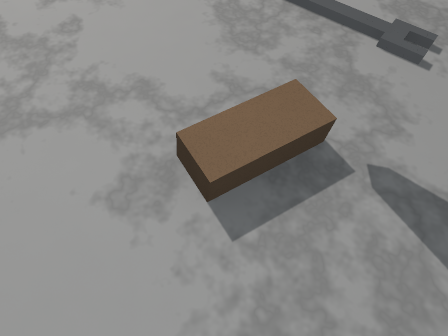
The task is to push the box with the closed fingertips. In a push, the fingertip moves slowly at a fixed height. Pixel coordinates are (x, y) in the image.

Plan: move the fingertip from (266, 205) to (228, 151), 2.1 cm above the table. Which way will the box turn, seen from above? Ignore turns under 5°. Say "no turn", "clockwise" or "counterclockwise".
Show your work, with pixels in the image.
In the image, it goes mostly up.
The center of mass is at (253, 137). Projected to the push's height, it's at (256, 129).
The push's line passes left of the center of mass.
Pushing up, left of the center of mass, turns it clockwise.
Answer: clockwise
